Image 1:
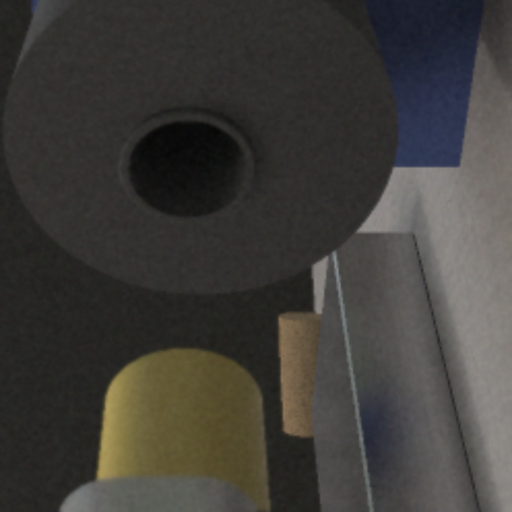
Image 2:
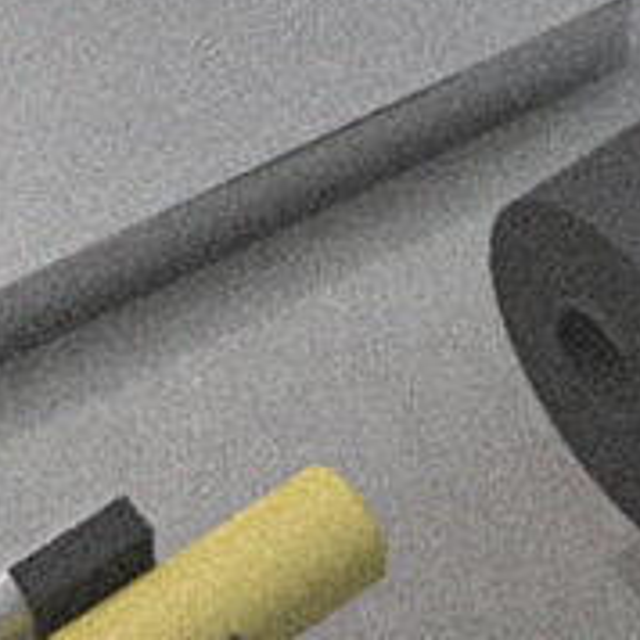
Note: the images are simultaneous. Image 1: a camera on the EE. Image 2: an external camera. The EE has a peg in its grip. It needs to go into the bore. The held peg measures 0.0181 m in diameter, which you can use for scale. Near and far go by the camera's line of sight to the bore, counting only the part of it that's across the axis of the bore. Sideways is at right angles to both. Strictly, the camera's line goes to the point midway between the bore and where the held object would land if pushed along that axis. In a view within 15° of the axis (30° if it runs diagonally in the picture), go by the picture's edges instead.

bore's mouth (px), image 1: (187, 170)
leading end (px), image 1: (184, 397)
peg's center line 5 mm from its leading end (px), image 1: (183, 434)
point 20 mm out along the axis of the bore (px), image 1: (185, 259)
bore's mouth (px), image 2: (598, 366)
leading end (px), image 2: (354, 518)
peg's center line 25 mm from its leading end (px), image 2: (203, 618)
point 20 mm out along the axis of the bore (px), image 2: (486, 440)
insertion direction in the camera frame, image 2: [0.79, -0.45, 0.43]
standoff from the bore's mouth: 41.8 mm
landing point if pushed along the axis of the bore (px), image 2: (592, 360)
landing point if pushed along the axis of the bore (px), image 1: (188, 177)

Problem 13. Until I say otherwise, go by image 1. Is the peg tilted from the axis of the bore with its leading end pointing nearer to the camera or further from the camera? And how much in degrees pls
0 degrees

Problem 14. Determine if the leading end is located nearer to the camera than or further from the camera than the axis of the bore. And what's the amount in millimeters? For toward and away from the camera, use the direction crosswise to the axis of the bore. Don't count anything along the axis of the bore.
further, 1.3 mm

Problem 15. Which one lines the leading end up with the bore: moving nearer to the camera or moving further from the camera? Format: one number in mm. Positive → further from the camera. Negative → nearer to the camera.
-1.3

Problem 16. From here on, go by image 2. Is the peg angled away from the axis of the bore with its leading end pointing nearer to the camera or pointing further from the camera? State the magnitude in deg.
0 degrees

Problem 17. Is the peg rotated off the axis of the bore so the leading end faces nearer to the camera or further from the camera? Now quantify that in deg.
0 degrees

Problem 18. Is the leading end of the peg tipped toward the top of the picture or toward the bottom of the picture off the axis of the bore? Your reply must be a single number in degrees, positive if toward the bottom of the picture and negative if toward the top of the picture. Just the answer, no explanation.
0
